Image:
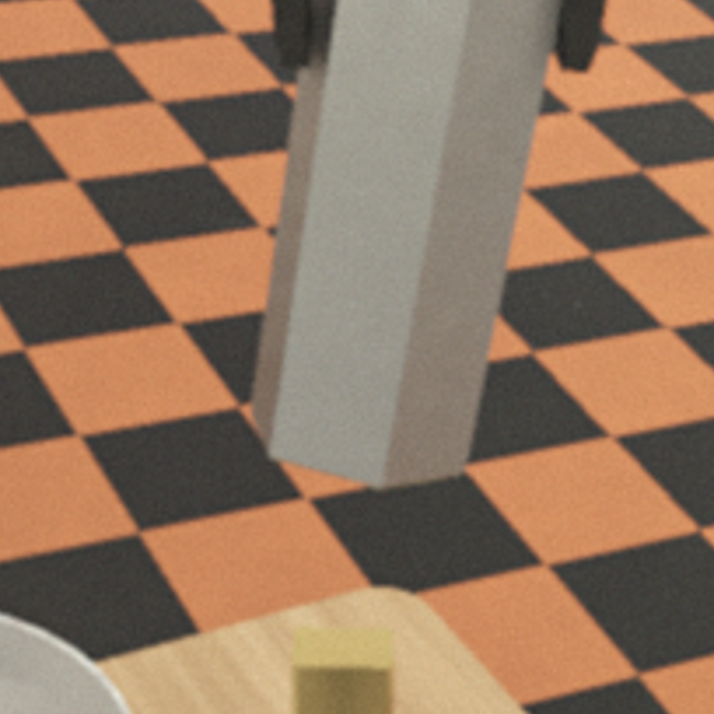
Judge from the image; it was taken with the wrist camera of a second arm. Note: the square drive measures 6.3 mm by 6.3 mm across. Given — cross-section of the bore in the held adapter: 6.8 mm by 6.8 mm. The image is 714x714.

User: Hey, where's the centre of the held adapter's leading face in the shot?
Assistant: (355, 446)
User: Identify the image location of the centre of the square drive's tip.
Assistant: (343, 647)
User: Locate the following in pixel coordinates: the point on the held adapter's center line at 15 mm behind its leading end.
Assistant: (396, 213)
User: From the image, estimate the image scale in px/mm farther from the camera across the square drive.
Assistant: 6.1
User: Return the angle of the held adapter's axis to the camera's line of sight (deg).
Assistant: 71
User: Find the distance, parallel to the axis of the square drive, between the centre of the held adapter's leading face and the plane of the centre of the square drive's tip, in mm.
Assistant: 9.8 mm
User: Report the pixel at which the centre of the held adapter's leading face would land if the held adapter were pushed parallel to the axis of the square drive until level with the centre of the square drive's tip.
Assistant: (352, 588)
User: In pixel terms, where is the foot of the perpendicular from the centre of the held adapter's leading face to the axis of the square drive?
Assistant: (346, 496)
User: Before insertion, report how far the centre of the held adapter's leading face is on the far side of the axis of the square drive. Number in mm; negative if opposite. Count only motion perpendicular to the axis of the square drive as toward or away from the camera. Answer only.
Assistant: 10.2
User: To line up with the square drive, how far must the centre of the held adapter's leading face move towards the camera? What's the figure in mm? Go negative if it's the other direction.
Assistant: 10.2
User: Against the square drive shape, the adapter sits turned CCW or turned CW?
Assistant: CCW
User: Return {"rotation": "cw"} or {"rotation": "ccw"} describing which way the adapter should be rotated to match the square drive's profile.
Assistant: {"rotation": "cw"}
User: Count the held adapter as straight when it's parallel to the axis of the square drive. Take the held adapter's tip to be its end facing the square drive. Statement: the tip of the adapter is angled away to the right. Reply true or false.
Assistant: false
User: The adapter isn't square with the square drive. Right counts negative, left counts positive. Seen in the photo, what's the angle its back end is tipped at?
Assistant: -8°
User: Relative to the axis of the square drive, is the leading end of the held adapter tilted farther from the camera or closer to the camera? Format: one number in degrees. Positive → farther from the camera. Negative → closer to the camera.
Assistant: 3
